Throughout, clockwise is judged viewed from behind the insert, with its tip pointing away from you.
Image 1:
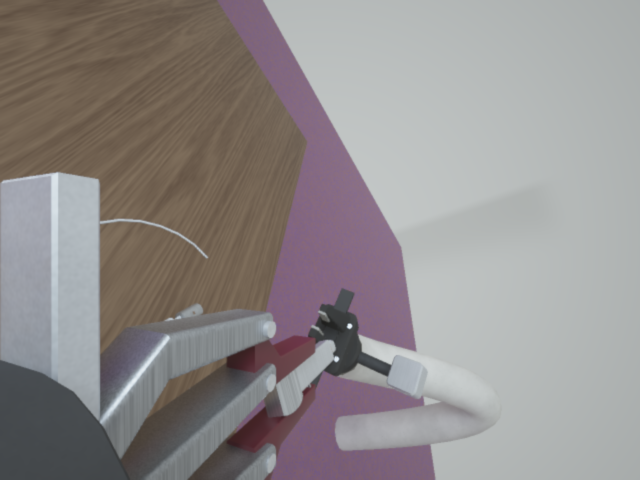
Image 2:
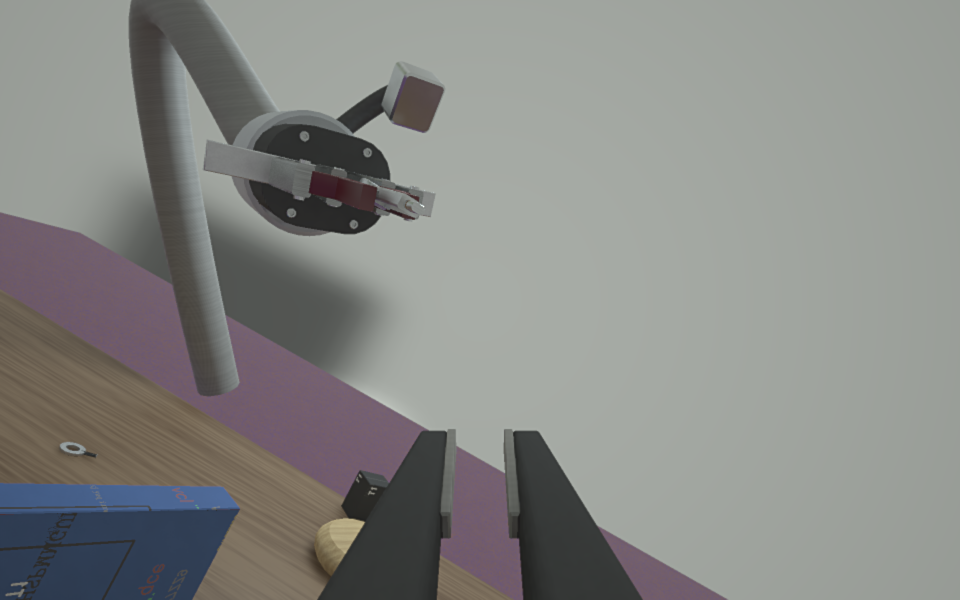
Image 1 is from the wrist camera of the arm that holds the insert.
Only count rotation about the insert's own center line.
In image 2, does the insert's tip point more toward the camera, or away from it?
Toward
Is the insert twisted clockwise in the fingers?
No
